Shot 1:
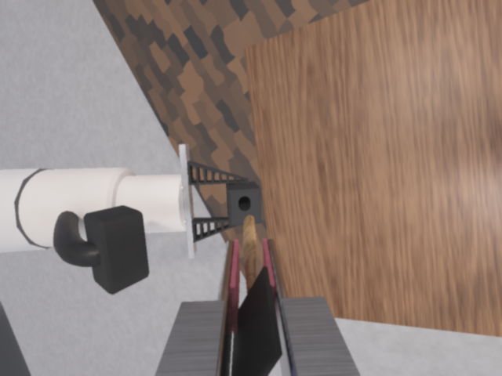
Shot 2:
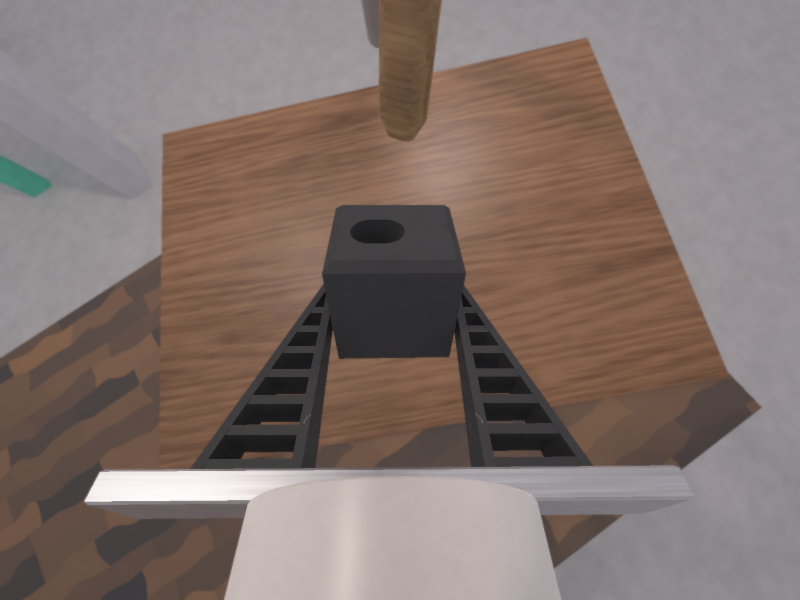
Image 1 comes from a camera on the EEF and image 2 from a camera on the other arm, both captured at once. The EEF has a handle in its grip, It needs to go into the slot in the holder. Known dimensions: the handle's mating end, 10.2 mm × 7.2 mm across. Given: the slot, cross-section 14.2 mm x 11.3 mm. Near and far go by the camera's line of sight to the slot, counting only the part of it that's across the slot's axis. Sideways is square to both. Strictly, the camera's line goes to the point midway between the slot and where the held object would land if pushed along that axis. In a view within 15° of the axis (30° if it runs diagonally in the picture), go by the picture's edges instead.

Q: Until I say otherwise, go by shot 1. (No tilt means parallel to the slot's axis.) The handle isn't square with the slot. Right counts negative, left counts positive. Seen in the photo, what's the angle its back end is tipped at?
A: 8.4°
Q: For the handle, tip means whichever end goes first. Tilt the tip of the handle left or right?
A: Left
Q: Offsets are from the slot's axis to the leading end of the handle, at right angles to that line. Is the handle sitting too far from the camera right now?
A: Yes
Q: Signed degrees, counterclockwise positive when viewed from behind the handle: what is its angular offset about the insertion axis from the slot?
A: -27.8
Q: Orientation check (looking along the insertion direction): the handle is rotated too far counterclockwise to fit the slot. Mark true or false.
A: False
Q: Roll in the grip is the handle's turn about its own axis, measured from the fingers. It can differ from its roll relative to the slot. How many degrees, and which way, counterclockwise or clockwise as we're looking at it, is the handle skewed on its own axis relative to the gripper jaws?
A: 27.8 degrees clockwise
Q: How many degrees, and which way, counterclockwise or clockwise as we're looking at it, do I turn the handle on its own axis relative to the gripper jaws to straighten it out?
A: 27.8 degrees counterclockwise
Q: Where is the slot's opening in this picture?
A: (244, 203)
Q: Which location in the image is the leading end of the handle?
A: (248, 218)
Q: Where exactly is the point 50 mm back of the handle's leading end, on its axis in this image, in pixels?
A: (249, 252)
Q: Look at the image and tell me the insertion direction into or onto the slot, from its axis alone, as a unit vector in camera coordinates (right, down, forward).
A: [-0.16, -0.22, 0.96]
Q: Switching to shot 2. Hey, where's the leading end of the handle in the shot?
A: (401, 135)
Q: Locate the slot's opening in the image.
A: (377, 230)
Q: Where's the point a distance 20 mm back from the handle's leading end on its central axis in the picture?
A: (409, 14)
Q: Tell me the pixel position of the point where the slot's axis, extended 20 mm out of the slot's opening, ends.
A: (374, 153)
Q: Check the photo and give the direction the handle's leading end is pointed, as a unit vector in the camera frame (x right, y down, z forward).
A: [-0.06, 0.61, 0.79]
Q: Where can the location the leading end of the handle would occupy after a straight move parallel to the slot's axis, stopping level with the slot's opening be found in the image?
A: (399, 230)
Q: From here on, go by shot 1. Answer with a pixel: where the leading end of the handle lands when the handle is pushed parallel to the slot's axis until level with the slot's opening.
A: (244, 209)
